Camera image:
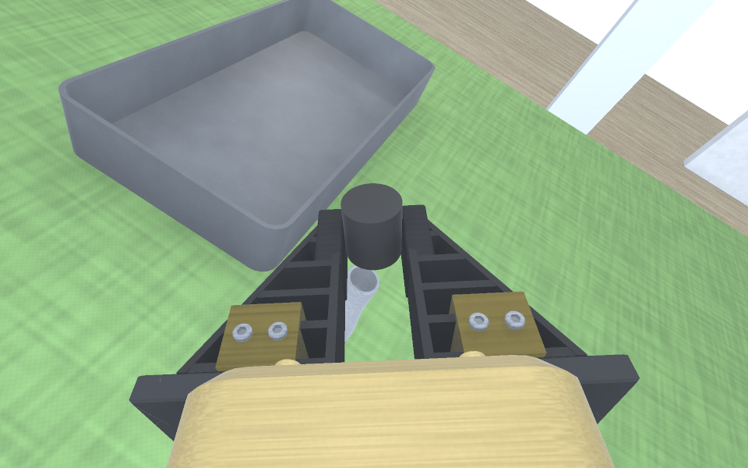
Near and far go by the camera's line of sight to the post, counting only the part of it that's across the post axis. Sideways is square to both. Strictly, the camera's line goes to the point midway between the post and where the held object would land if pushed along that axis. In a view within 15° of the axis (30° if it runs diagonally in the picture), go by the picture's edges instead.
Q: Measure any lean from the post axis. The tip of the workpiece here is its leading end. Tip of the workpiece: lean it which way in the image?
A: Left
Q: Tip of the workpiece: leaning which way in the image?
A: Right
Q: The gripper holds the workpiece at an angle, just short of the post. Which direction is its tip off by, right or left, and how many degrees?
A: Right, 23.3 degrees
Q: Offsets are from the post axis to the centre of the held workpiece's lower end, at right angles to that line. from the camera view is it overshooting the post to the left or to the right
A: to the left
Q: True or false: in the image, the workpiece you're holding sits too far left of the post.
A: True
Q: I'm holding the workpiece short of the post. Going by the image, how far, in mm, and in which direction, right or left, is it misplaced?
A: 2 mm, left
